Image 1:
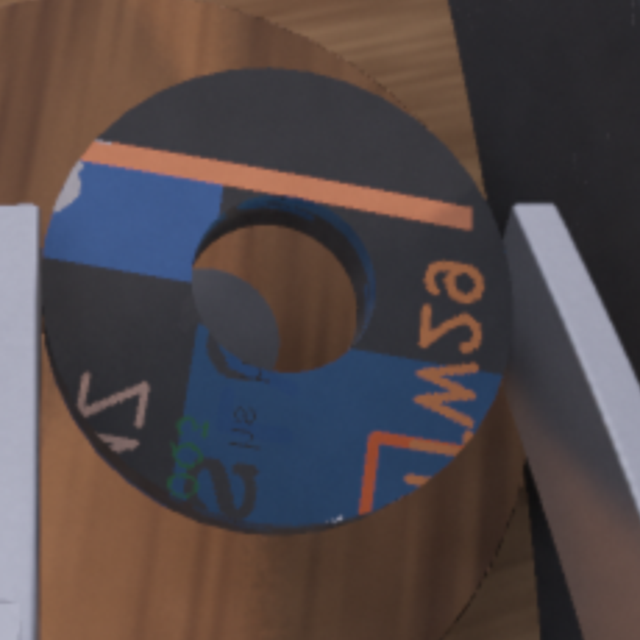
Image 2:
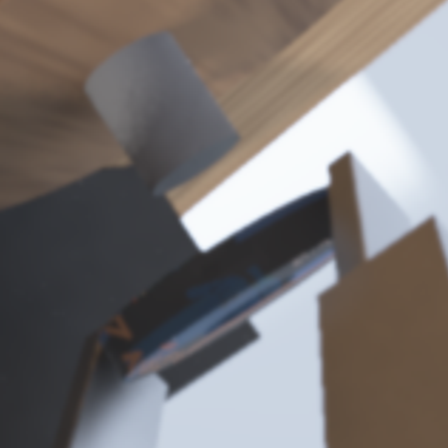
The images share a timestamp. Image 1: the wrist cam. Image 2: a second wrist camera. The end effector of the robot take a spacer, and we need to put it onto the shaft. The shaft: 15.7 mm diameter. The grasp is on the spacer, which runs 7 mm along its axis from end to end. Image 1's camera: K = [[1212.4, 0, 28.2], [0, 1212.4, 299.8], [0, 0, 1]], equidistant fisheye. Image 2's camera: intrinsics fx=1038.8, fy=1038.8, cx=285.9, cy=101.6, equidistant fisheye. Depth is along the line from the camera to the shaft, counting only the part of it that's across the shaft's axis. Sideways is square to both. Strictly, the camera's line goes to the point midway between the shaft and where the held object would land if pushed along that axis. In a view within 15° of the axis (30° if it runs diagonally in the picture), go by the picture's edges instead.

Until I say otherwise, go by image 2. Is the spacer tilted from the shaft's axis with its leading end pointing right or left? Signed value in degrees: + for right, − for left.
+1.1
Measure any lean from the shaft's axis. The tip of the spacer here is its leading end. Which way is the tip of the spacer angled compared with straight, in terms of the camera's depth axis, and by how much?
Away from the camera, 2.6°
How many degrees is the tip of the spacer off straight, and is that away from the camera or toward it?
2.6°, away from the camera
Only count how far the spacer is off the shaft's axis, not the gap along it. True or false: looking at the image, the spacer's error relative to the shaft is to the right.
False
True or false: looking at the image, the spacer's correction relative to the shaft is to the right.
True
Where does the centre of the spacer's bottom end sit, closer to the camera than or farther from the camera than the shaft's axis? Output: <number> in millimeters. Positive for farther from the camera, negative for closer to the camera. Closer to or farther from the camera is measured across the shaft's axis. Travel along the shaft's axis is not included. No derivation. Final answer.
-0.6
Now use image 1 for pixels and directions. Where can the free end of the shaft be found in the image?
[204, 337]
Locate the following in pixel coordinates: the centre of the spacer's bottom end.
[271, 307]
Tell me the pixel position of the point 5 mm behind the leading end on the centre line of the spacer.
[280, 290]
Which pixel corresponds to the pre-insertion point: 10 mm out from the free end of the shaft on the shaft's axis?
[216, 302]
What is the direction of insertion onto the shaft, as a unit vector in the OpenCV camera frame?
[0.03, 0.36, 0.93]
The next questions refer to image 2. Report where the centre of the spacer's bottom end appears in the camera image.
[221, 263]
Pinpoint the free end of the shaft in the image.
[196, 165]
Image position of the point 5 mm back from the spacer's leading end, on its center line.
[240, 292]
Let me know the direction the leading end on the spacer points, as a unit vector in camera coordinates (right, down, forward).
[-0.55, -0.81, 0.23]
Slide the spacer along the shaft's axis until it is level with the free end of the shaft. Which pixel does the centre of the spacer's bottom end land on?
[168, 184]
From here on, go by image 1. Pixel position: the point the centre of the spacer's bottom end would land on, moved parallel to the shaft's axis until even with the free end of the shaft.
[249, 357]
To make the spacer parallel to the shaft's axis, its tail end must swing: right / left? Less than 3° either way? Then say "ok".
ok
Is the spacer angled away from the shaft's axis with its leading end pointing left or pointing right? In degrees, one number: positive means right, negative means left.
-1.3
